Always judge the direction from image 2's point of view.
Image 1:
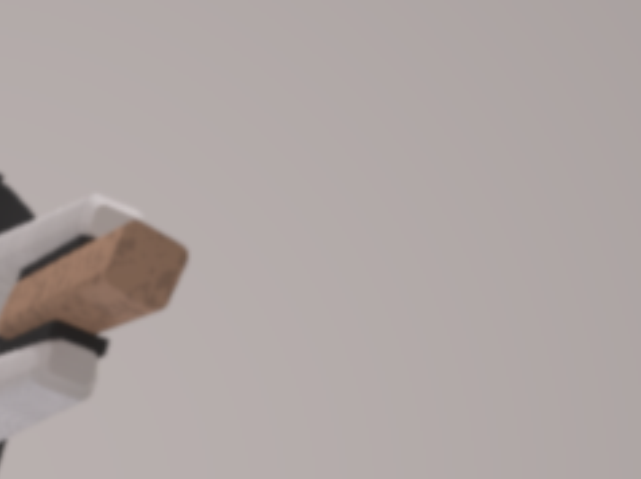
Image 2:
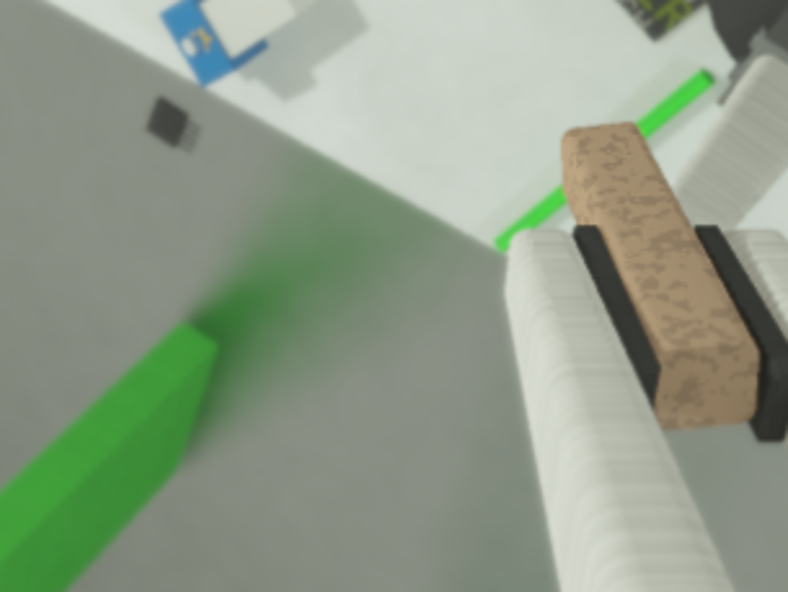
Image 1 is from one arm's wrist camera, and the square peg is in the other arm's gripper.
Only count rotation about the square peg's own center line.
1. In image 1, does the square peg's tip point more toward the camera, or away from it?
Toward
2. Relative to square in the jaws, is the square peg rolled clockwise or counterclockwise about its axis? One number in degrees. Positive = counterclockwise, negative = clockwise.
+8
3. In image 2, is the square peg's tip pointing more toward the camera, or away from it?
Away
